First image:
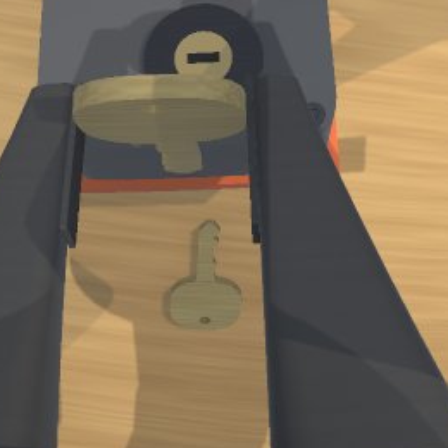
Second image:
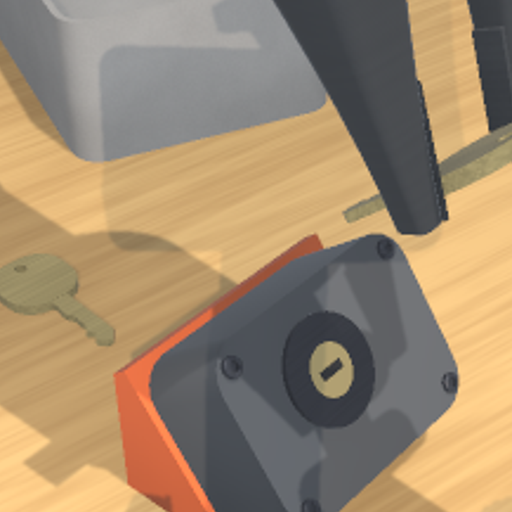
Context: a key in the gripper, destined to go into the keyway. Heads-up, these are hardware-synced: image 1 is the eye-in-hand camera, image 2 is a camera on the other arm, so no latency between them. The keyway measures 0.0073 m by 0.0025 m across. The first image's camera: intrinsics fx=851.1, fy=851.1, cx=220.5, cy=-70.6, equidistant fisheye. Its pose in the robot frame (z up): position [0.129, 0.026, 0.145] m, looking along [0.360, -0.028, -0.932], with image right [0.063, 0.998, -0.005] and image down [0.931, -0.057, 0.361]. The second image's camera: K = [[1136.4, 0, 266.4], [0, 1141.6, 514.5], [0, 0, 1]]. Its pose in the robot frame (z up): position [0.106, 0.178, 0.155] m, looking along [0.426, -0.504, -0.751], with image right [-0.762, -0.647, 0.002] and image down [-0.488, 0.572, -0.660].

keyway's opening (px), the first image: (203, 57)
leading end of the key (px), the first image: (183, 167)
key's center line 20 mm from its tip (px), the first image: (173, 141)
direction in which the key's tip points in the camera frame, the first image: [0.05, 0.47, 0.88]
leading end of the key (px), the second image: (347, 215)
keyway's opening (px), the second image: (331, 369)
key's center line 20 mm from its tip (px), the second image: (413, 186)
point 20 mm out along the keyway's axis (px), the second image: (390, 358)
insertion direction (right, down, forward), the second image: [-0.60, 0.02, 0.80]
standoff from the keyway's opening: 25 mm
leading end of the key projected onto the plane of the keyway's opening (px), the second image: (275, 240)
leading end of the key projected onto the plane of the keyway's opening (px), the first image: (194, 196)
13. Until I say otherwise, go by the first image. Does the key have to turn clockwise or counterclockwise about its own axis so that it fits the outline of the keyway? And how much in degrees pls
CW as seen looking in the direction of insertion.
0°
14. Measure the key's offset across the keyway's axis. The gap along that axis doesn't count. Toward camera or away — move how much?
31 mm away from the camera.
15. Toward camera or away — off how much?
31 mm toward the camera.
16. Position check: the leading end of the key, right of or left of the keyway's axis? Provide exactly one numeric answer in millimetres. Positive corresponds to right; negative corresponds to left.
-9
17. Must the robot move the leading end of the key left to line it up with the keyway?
no
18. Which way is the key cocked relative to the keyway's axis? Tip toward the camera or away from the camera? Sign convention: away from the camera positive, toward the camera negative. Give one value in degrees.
3
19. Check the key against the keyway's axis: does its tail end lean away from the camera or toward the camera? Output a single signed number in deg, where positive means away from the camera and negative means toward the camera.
-3
